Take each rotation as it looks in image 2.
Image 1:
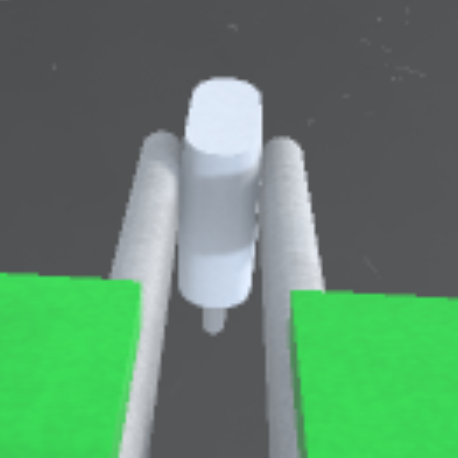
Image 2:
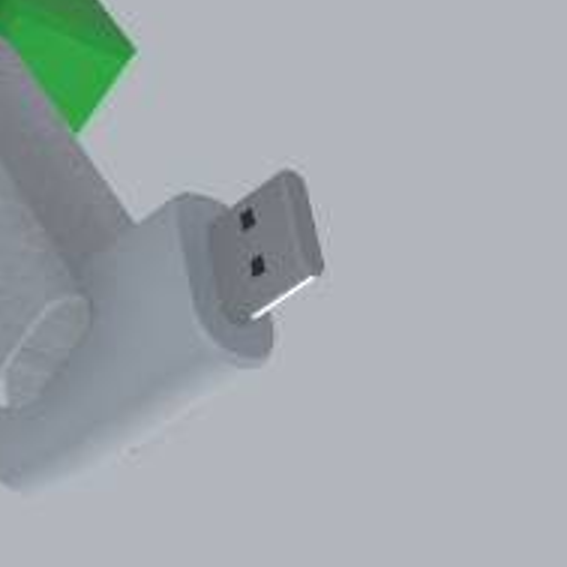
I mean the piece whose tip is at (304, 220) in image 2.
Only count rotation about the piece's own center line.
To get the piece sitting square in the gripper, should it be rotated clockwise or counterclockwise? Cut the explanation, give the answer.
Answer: Clockwise
